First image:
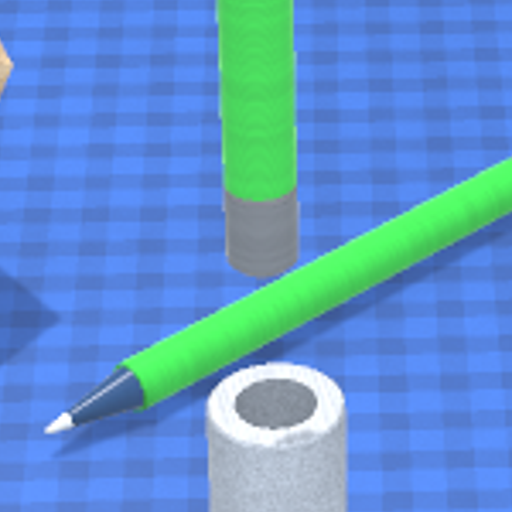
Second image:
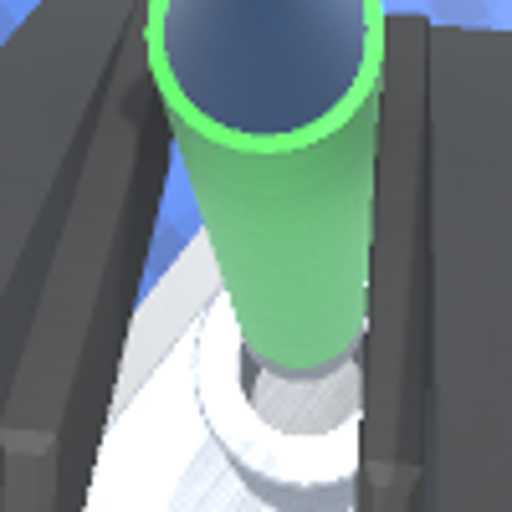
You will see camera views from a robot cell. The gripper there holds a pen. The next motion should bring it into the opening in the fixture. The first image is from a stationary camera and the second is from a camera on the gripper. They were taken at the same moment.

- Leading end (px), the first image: (262,261)
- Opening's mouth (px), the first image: (275,403)
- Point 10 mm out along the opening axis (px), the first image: (274,343)
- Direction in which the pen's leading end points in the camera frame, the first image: [-0.03, 0.85, 0.52]
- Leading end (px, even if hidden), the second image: (301,315)
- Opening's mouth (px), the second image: (305,364)
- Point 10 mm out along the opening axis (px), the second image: (303,353)
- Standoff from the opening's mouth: 23 mm
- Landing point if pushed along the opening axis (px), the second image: (305,344)
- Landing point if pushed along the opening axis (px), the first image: (266,399)

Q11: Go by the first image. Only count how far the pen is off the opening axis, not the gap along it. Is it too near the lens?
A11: No

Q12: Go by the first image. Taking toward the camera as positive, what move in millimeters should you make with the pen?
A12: 1 mm

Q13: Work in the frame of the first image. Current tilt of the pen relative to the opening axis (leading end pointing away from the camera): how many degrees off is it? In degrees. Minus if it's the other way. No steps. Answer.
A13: 0.0

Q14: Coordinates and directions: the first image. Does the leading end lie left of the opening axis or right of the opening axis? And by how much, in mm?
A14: Left, 1 mm

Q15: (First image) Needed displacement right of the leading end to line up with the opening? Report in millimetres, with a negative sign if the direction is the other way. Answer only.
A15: 1
